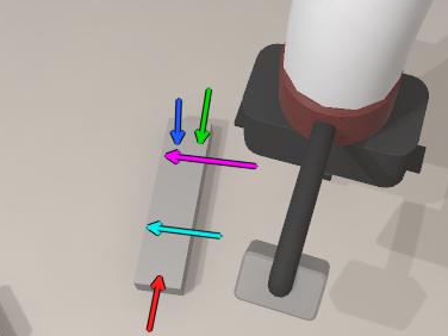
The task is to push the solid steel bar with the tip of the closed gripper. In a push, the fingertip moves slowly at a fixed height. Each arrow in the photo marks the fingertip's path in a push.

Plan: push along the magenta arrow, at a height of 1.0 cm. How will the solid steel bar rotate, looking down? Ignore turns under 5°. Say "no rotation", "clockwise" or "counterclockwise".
counterclockwise
